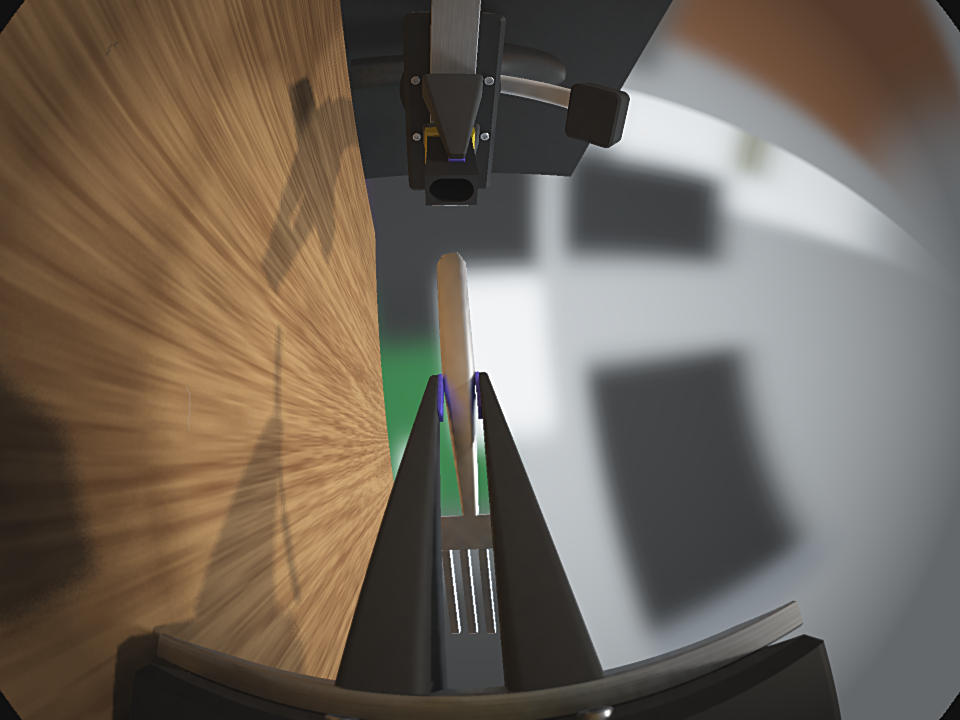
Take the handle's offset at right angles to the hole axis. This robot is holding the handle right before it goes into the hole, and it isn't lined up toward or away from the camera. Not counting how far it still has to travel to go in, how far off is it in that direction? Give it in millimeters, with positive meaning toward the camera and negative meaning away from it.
-20.6 mm
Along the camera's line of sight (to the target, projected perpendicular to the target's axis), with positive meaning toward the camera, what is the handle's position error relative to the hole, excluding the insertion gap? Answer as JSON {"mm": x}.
{"mm": -20.6}
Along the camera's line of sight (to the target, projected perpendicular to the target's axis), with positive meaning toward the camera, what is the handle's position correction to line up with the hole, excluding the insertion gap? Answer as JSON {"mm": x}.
{"mm": 20.6}
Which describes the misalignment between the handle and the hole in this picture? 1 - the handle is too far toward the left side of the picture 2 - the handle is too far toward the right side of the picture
1
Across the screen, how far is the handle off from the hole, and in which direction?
1.3 mm to the left
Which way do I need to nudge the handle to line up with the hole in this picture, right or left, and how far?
Right, 1.3 mm
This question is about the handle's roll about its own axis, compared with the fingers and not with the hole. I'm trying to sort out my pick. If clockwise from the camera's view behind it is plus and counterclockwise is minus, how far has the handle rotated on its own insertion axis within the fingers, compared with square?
-10°
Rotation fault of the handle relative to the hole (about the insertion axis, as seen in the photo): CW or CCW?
CCW
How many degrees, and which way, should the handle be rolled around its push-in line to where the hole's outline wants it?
15° clockwise.
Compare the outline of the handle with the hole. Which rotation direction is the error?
Counterclockwise
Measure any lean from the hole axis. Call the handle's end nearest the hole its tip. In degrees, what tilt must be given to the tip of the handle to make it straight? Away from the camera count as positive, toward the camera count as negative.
+18°
